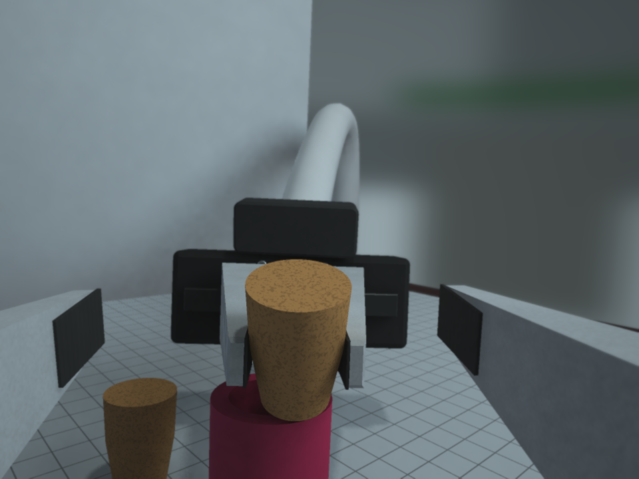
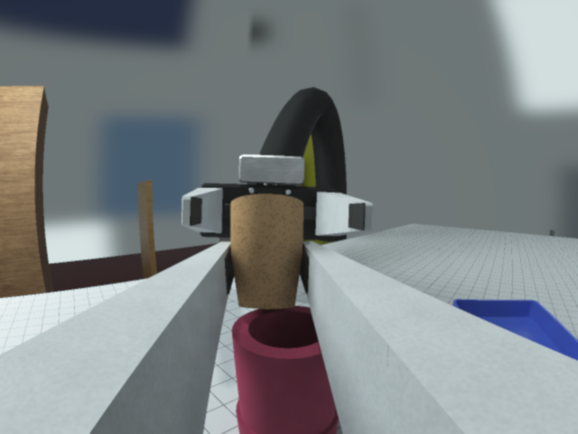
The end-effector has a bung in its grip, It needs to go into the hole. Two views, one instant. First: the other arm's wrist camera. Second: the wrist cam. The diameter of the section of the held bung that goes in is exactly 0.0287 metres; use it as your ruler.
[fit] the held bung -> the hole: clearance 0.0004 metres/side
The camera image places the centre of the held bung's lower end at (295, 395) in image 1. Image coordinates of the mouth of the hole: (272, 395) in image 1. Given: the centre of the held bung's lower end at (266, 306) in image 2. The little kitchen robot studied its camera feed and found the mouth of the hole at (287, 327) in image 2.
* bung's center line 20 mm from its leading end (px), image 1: (296, 344)
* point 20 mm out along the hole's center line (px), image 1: (273, 338)
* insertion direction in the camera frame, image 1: [-0.04, 0.99, 0.11]
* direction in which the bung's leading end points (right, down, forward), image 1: [-0.04, 0.91, 0.42]
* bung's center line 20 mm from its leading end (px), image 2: (266, 256)
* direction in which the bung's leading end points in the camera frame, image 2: [0.01, 0.97, -0.23]
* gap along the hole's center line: 4.6 mm
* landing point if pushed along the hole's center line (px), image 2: (267, 316)
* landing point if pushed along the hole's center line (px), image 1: (294, 408)

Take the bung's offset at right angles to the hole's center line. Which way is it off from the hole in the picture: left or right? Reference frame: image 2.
Left

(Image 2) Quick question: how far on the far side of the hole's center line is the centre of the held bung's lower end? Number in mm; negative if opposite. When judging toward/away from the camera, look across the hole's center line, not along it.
9.6

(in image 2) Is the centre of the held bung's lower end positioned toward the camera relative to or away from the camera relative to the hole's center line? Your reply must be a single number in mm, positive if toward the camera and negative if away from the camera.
-9.6

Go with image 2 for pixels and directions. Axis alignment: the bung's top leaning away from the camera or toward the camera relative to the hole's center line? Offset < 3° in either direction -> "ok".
away

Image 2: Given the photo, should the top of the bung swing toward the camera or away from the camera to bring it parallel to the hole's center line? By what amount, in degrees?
19° toward
